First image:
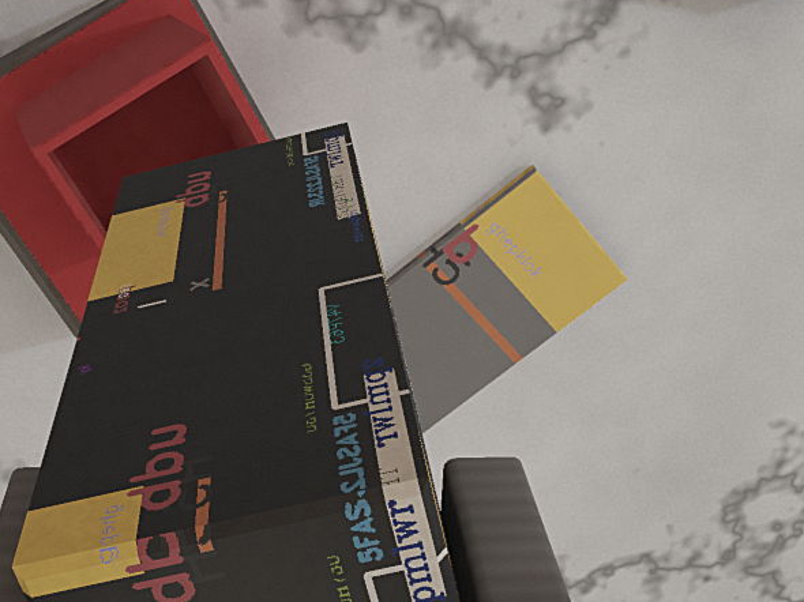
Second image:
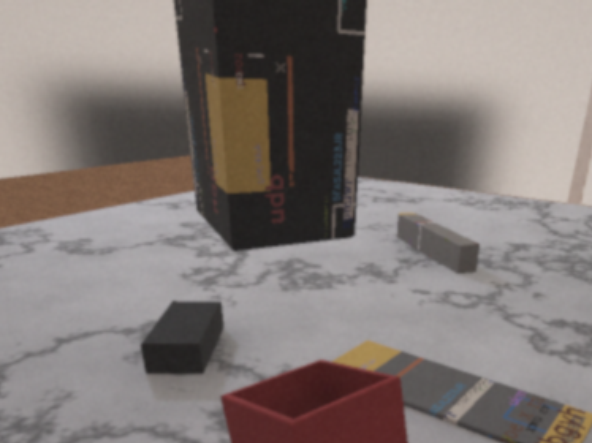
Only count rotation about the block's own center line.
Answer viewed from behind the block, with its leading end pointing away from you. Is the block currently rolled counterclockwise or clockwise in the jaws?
Counterclockwise
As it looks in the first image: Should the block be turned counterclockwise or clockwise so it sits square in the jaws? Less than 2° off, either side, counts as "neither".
Clockwise
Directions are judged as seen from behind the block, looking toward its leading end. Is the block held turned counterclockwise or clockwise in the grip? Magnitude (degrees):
14° counterclockwise
